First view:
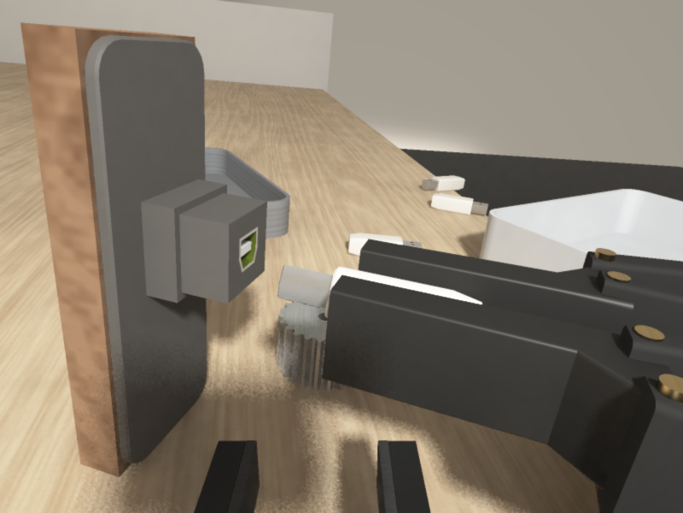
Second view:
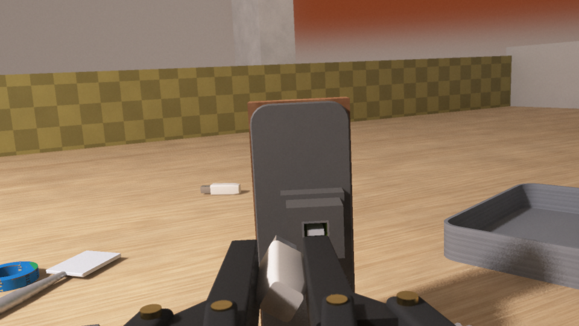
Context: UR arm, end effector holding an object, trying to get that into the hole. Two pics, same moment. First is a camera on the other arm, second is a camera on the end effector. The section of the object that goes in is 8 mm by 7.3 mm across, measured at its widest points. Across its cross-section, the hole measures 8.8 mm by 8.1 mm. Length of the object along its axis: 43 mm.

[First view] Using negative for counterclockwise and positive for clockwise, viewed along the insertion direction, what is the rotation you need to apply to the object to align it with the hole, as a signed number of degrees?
-31.5°

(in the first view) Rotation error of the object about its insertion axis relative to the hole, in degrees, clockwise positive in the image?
+31.5

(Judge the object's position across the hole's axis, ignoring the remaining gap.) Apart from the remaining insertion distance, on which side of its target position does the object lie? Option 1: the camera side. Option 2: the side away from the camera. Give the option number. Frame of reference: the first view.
1

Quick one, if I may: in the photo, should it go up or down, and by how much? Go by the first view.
Up, 5.9 mm
